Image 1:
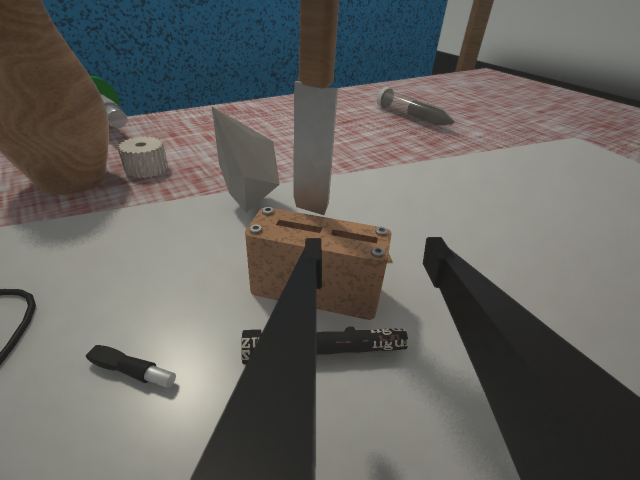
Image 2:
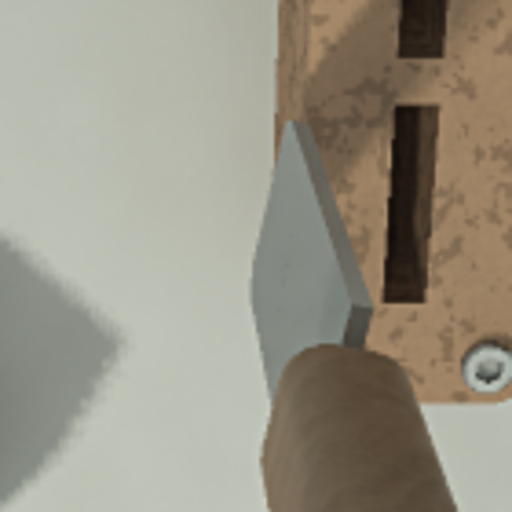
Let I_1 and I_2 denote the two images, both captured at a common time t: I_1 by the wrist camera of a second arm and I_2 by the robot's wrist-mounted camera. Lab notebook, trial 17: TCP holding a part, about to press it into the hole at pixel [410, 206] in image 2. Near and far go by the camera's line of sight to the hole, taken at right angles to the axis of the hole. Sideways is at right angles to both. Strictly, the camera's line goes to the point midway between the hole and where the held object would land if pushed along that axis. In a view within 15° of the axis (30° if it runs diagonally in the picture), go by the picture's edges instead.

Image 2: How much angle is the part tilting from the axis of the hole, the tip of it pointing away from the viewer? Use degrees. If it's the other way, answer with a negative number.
0

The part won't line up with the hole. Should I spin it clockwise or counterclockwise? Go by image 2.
Spin it 11° counterclockwise.

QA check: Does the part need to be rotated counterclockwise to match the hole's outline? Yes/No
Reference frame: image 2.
Yes

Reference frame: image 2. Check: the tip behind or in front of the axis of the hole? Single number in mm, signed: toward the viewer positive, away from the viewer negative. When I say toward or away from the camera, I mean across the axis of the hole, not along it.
8.2

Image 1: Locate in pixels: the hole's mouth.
(299, 226)

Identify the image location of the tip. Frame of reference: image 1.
(310, 210)

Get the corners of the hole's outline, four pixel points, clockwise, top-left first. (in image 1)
(278, 219), (322, 227), (320, 233), (275, 225)

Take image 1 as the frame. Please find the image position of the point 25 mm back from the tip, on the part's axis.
(312, 172)

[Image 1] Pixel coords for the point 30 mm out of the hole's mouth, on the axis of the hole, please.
(300, 177)

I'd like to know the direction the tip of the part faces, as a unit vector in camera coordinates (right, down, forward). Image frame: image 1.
[-0.06, 0.79, 0.61]

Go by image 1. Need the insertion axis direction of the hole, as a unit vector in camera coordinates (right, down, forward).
[-0.06, 0.79, 0.61]

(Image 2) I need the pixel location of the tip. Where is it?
(273, 192)

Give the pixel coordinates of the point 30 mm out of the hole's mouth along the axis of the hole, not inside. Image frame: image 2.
(448, 288)

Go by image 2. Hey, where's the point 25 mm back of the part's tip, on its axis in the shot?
(290, 258)

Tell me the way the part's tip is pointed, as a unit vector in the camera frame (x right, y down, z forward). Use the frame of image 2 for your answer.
[-0.01, -0.47, 0.88]

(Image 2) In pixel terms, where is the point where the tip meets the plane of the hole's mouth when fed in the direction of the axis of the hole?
(273, 192)

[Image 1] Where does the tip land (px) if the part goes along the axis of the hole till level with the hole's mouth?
(310, 211)
